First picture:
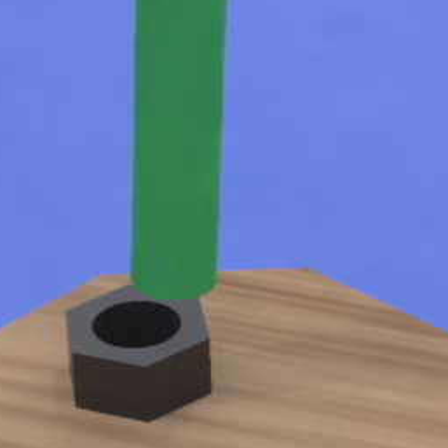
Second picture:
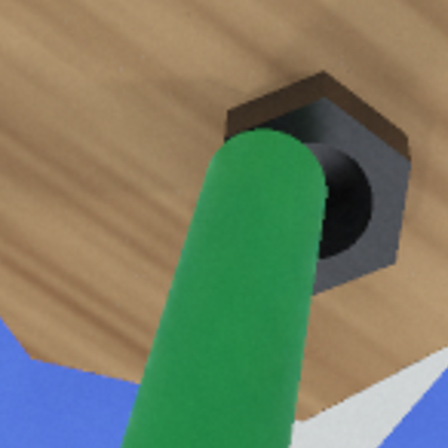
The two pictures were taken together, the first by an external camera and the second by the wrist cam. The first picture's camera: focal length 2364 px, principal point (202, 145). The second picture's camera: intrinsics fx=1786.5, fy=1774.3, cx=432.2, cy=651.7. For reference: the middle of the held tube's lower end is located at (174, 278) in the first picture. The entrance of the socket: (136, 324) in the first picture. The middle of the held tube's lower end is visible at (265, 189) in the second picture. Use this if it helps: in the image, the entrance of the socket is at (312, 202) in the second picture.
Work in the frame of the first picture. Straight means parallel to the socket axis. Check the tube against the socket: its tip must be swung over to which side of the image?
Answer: Right
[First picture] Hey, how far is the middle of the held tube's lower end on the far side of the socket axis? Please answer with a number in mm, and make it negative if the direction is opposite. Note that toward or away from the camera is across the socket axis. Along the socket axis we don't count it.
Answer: -4
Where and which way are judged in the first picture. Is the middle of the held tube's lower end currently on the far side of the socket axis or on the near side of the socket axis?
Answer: Near side
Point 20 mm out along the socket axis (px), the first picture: (130, 223)
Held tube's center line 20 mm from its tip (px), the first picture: (176, 173)
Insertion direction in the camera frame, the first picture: [0.04, 0.89, 0.46]
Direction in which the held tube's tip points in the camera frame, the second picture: [0.00, -0.56, 0.83]
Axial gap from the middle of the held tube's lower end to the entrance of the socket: 11 mm
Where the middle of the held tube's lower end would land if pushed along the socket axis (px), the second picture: (266, 158)
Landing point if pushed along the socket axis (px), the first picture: (176, 335)
